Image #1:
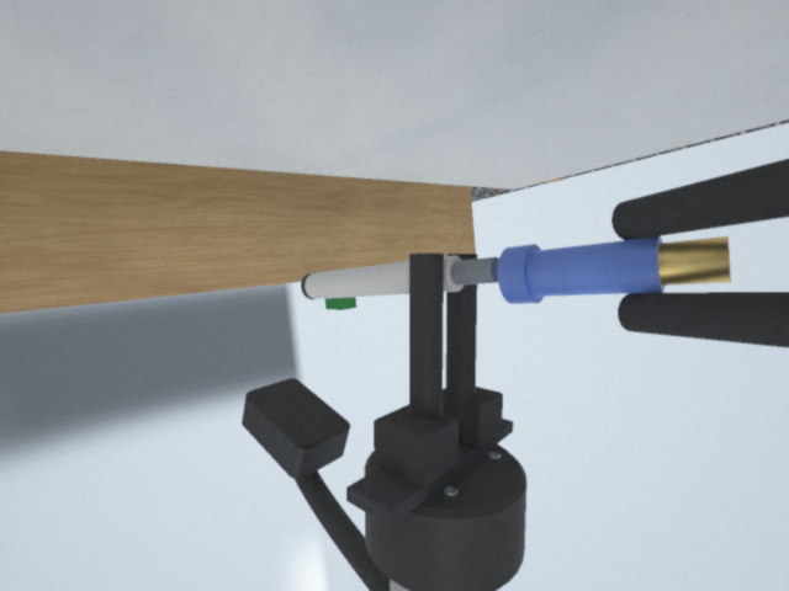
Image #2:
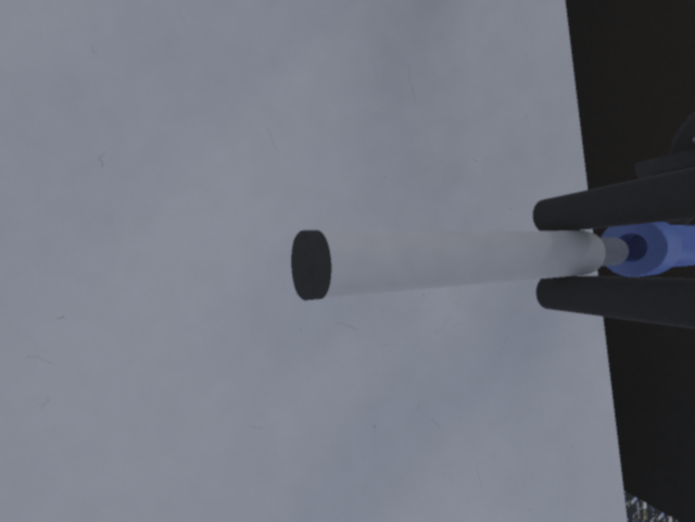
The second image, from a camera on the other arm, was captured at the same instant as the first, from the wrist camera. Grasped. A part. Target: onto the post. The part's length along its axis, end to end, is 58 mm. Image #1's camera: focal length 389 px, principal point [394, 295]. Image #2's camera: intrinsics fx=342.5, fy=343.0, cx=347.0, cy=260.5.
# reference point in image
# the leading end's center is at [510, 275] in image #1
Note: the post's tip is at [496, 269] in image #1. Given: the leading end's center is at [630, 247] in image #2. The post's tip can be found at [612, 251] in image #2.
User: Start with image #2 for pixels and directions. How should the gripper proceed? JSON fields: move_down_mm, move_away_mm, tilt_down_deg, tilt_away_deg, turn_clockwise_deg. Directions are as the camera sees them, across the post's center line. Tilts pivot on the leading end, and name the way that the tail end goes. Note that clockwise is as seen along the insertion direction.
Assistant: {"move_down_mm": 1.1, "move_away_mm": 2.5, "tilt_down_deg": 0, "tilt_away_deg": 0, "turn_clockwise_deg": 0}
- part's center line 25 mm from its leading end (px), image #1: [587, 269]
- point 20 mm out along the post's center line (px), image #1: [552, 264]
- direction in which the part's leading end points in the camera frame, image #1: [-0.75, 0.04, 0.66]
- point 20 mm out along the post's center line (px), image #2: [644, 249]
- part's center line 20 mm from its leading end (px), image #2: [661, 246]
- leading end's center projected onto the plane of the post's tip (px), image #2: [620, 247]
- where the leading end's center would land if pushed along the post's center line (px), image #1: [495, 276]
